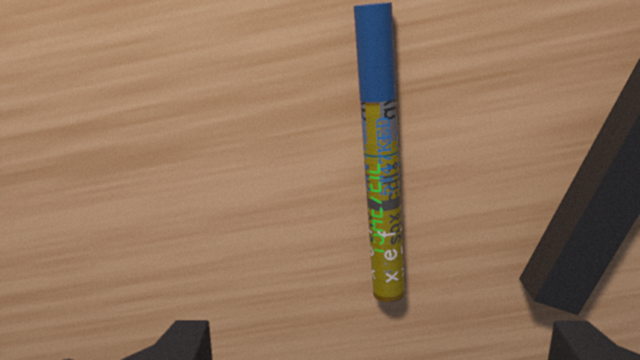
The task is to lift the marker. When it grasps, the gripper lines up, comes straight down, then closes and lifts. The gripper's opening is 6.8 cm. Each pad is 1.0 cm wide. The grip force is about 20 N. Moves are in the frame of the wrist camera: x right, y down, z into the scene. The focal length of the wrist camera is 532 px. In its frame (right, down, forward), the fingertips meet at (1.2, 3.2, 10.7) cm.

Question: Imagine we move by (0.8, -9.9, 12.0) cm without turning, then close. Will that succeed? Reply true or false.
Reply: true
